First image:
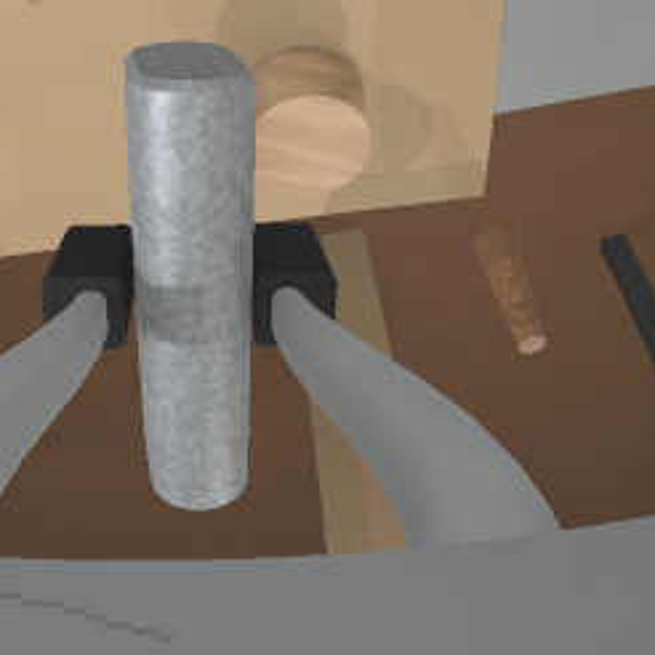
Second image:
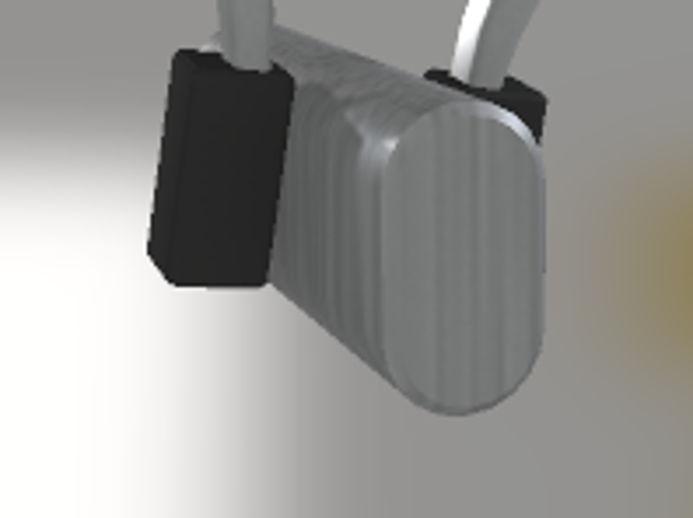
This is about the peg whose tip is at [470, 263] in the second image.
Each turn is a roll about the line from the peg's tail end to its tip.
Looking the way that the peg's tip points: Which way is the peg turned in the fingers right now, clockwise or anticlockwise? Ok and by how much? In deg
7 degrees clockwise
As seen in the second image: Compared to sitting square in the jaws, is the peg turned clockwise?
No
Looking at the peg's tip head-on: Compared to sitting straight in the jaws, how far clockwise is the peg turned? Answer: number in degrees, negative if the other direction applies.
-7
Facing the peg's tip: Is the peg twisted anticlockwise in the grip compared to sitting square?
Yes
